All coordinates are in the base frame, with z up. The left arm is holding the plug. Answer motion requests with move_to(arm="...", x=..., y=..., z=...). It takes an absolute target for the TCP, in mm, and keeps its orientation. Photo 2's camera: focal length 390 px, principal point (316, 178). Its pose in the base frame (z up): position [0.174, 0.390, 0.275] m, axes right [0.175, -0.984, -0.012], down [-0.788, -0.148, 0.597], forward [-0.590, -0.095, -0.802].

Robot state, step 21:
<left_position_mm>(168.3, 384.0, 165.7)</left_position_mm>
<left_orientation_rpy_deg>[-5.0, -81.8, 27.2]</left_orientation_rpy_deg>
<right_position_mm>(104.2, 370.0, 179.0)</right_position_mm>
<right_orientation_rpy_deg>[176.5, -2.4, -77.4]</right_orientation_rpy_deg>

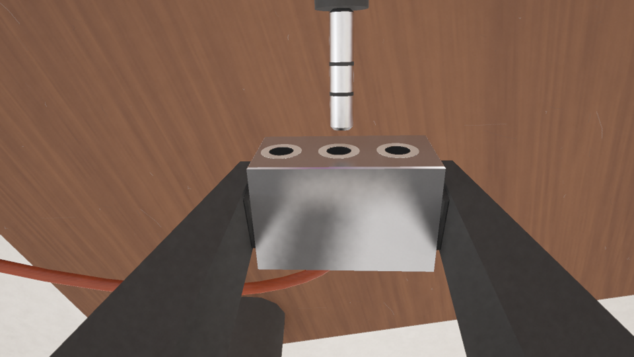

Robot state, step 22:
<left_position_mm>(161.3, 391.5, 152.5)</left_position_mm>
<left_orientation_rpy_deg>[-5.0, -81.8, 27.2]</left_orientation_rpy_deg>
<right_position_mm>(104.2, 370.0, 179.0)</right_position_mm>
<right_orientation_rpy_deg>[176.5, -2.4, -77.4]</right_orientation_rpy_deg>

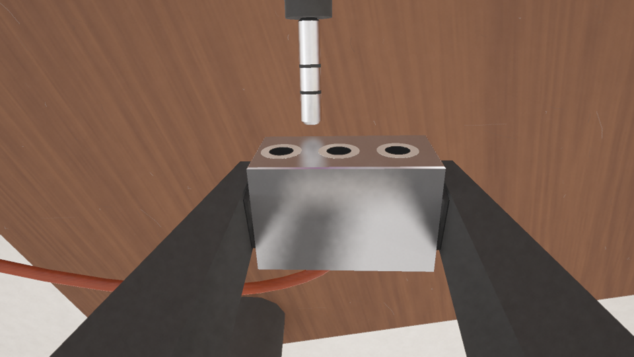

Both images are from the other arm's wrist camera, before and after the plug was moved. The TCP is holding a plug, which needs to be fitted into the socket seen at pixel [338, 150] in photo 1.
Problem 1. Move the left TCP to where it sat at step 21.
move_to(arm="left", x=168.3, y=384.0, z=165.7)
